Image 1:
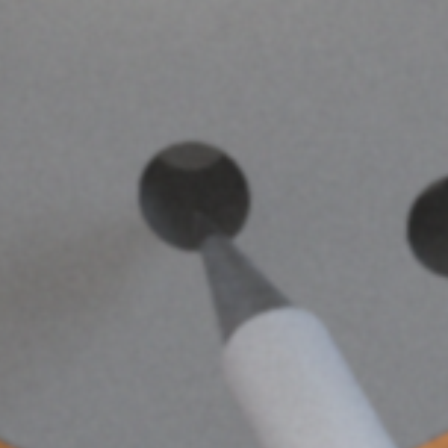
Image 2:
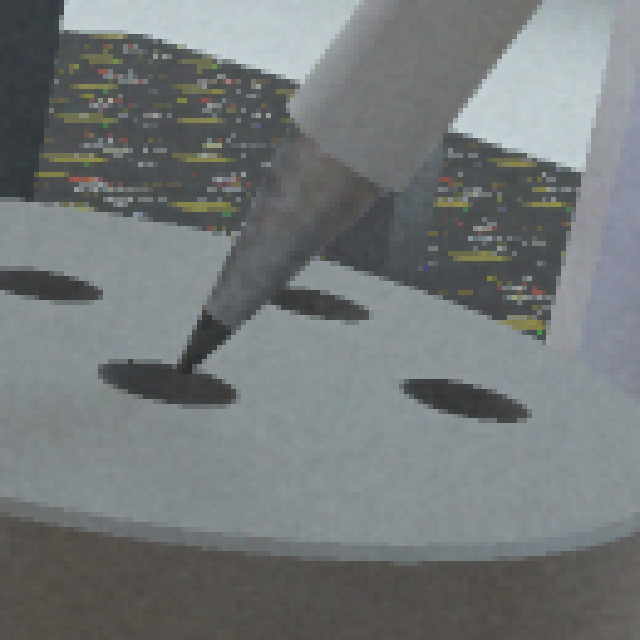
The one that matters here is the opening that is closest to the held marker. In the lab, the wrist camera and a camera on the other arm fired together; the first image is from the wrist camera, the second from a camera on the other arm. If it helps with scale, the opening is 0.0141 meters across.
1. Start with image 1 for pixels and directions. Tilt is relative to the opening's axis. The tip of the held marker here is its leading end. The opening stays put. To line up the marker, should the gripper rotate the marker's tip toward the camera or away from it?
Rotate the tip 20° away from the camera.
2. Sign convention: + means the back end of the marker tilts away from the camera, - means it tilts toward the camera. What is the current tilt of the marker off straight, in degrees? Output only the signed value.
+20
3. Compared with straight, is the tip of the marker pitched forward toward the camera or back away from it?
The tip is pitched forward toward the camera.
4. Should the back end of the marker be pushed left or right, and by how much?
Left, 15°
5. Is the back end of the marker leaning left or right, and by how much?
Right, 15°
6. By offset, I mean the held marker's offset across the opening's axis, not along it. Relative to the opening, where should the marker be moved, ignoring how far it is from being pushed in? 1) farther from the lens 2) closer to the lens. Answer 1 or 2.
2
